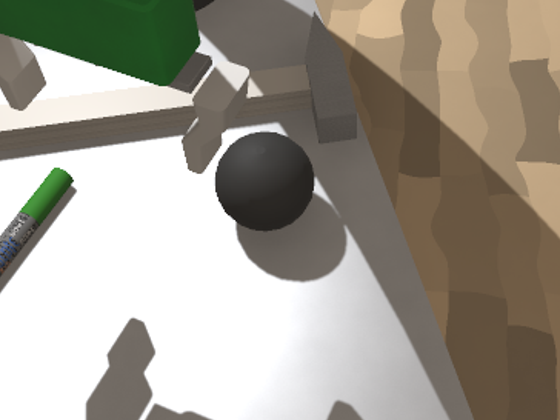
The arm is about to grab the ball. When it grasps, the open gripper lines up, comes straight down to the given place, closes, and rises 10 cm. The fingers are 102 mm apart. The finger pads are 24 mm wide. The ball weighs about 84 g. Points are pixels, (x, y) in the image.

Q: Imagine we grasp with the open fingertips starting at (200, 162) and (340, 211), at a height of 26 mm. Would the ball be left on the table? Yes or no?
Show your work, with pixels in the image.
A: Way in: clear.
The fingers overlap it by 38 mm from their tips.
Width at the pads: 64 mm
Once gripped, the pads press on it head-on.
Weight: about 84 g
Center of mass: (264, 181), 1 mm horizontally from the middle of where it's gripped
The pads can hold that.
Answer: No
